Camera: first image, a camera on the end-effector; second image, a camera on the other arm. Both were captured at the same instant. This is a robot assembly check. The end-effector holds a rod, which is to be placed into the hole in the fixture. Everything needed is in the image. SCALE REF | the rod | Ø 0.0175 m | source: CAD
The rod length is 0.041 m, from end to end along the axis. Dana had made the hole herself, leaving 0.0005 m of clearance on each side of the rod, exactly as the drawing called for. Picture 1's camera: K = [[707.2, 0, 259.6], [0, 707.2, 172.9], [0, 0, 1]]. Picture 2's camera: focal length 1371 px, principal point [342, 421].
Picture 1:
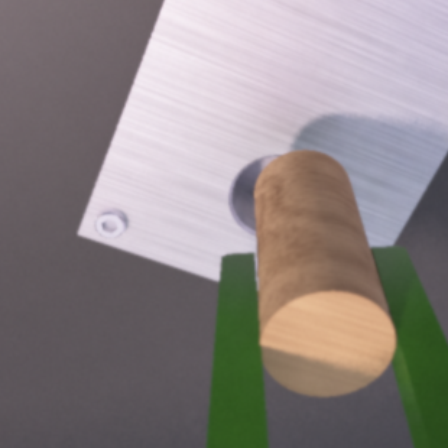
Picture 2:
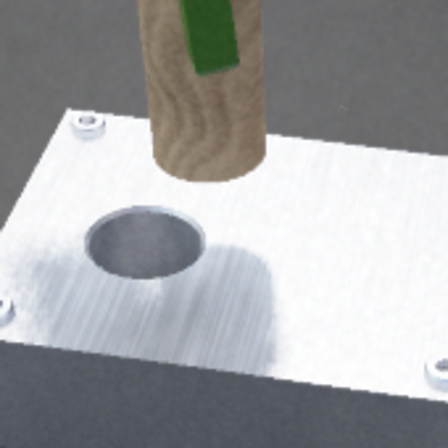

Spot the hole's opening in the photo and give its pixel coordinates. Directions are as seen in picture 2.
[145, 240]

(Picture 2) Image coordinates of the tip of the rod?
[209, 151]

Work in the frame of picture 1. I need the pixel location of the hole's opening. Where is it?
[276, 198]

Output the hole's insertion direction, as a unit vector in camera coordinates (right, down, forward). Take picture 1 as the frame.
[-0.05, -0.43, 0.90]

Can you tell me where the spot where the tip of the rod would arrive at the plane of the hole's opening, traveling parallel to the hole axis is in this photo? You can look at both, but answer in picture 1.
[293, 153]

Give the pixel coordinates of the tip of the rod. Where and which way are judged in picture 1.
[303, 193]

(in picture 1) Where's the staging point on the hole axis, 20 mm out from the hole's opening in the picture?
[283, 248]

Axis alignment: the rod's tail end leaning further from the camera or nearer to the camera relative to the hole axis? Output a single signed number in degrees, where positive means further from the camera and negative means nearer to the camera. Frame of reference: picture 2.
1

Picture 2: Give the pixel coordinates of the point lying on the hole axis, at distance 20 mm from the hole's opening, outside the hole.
[139, 136]

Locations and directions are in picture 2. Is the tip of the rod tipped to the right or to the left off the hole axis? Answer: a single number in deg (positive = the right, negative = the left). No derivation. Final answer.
2

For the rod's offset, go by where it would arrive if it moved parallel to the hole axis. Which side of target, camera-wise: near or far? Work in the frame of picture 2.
Near.

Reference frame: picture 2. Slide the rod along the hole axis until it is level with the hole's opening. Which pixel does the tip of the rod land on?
[211, 246]

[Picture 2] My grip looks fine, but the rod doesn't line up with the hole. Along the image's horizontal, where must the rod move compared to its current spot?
To the left of it.

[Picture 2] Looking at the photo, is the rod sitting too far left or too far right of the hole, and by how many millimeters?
Too far right, 10.8 mm

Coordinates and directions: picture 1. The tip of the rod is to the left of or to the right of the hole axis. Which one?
Right

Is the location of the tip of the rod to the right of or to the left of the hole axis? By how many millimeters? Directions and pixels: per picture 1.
Right, 5.3 mm

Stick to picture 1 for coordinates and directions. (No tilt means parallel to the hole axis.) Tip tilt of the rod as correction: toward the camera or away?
As correction, the tip should be tilted 2° away from the camera.

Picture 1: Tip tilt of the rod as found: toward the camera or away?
As found, the tip is tilted 2° toward the camera.
